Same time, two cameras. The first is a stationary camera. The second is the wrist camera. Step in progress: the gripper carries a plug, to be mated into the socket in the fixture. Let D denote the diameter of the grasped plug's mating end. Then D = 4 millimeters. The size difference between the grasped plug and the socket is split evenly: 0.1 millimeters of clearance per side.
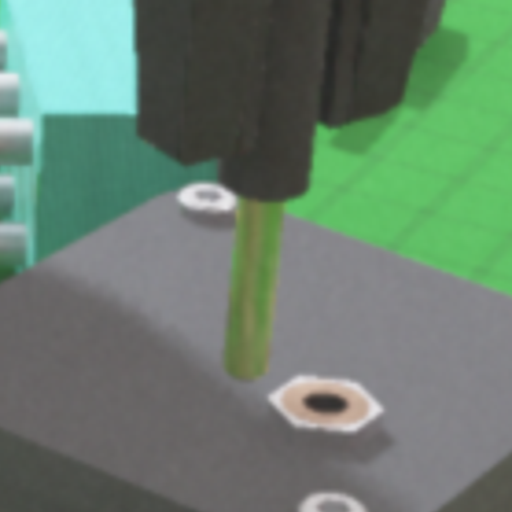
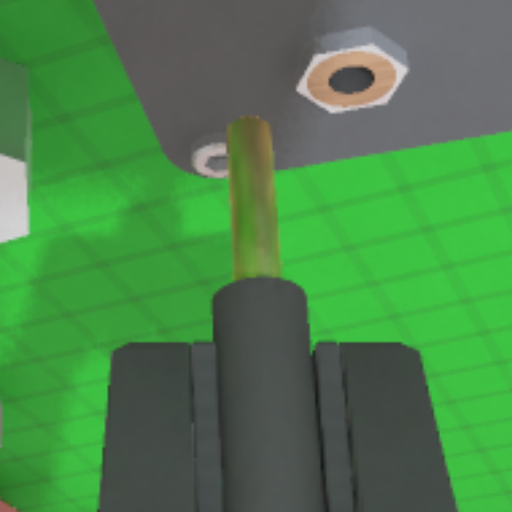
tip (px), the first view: (244, 373)
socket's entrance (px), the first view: (325, 403)
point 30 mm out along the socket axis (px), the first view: (364, 89)
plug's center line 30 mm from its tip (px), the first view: (276, 46)
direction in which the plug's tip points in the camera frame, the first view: [-0.09, 0.84, 0.54]
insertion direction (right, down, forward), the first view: [-0.10, 0.83, 0.55]
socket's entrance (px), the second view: (351, 79)
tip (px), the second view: (248, 125)
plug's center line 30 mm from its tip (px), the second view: (267, 433)
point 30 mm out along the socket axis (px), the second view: (383, 375)
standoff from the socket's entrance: 5.5 mm
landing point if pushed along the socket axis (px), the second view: (245, 76)
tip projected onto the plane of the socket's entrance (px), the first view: (238, 429)
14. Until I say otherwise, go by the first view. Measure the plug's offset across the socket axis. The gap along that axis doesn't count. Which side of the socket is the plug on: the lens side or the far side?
the lens side
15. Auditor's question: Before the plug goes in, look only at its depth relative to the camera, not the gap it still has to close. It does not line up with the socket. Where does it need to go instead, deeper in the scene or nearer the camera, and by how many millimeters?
Deeper in the scene, 6.4 mm
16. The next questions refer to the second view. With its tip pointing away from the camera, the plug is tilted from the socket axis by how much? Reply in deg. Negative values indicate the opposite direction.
1
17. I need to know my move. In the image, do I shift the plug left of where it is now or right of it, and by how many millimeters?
Right of it, 9.5 mm
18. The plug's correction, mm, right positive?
9.5 mm
